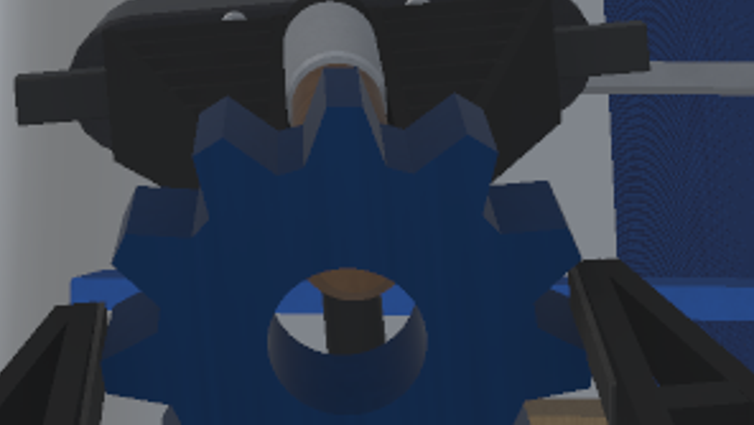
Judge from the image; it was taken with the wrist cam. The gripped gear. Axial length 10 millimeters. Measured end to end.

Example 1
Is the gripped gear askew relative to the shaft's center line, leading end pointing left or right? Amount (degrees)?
0.7 degrees right
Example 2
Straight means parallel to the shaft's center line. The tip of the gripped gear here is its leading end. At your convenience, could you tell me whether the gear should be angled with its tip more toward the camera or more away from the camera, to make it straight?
Away
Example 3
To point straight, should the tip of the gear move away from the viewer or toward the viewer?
away
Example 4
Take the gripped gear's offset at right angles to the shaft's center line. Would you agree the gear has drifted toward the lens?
Yes
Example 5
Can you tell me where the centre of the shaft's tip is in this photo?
[355, 253]
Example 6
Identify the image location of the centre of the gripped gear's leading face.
[343, 287]
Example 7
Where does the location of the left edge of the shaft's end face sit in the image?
[313, 257]
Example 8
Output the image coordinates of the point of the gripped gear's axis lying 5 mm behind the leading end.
[345, 315]
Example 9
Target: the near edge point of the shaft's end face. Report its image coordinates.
[350, 213]
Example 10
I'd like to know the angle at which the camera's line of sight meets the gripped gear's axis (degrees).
28.5
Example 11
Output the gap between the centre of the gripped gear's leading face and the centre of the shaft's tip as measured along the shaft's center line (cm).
2.81
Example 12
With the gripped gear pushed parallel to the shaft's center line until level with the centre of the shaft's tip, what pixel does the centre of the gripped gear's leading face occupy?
[331, 168]
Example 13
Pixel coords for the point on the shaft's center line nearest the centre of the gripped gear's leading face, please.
[371, 387]
